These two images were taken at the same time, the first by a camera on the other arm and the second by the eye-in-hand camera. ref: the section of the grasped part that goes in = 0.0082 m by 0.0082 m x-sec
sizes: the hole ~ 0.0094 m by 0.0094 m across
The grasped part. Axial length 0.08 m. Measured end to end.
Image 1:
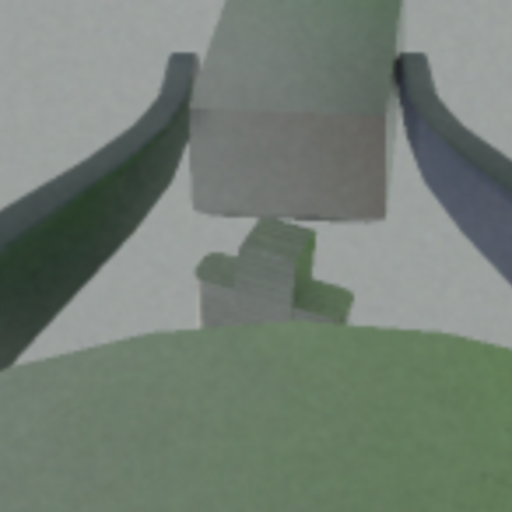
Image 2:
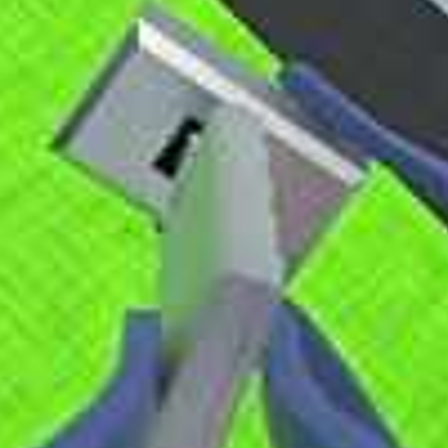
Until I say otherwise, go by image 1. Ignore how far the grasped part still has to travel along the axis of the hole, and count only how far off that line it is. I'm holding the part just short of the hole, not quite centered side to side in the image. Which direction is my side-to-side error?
Leftward.

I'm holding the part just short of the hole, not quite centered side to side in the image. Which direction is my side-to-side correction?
Rightward.

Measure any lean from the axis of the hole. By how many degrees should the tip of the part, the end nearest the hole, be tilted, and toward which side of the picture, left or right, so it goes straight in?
6° to the left

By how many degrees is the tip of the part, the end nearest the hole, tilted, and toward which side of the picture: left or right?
6° to the right
